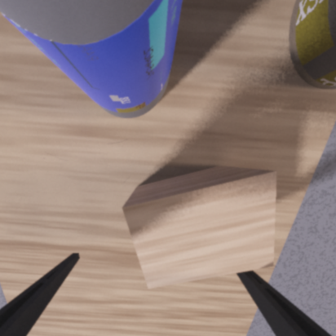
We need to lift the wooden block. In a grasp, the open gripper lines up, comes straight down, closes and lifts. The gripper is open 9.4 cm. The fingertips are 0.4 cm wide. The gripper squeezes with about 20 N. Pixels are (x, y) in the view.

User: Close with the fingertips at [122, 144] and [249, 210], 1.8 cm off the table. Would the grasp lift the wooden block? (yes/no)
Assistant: no
